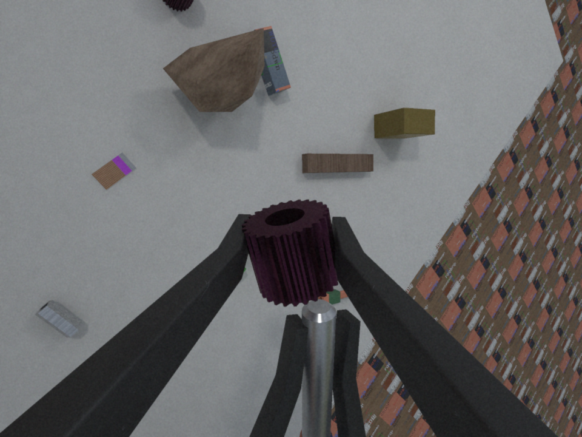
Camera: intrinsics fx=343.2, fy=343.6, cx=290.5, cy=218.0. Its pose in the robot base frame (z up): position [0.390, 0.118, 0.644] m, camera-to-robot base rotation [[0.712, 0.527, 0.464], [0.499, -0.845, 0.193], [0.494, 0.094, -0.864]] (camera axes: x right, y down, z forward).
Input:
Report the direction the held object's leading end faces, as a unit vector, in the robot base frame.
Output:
[0.80, -0.58, -0.14]
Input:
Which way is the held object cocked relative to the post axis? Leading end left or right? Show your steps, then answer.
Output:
Leading end at (299, 280)
20 mm back along its center line: (286, 225)
If it were straight, that would be at (299, 224)
The difference has a component of 12.6 px left
At about 3.27 px/mm, that's 12.6 / 3.27 = 3.9 mm
Its back end leans asin(3.9 / 20) = 11° that way, so its leading end points right
Answer: right
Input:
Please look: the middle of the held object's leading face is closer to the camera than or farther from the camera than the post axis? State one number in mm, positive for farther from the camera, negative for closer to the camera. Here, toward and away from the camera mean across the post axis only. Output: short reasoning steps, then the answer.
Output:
Leading end at (299, 280), post at (318, 306)
Gap along the axis ≈ 12.2 mm
Pushed straight on, it lands at (299, 310)
Its miss has a component of 4.7 px closer to the camera
Scale that way ≈ 1.84 px/mm
Offset = 4.7 / 1.84 = 2.6 mm
Answer: -2.6
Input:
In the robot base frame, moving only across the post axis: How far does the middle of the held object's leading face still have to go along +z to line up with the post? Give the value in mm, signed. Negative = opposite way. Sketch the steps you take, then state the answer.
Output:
Move right ≈ 6.6 mm, along [0.69, 0.48, 0.54]
Move farther from the camera ≈ 2.5 mm, along [0.26, 0.54, -0.80]
z: 6.6 × 0.54 + 2.5 × -0.8 = 1.6 mm
Answer: 1.6
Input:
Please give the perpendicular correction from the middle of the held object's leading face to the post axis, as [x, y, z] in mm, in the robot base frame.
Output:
[5.2, 4.5, 1.5]
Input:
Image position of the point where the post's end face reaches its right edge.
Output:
(330, 306)
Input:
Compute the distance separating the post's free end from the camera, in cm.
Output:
12.4 cm
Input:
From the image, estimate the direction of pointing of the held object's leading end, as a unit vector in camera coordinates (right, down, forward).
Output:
[0.21, 0.90, 0.38]
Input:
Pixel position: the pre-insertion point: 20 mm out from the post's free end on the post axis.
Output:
(320, 255)
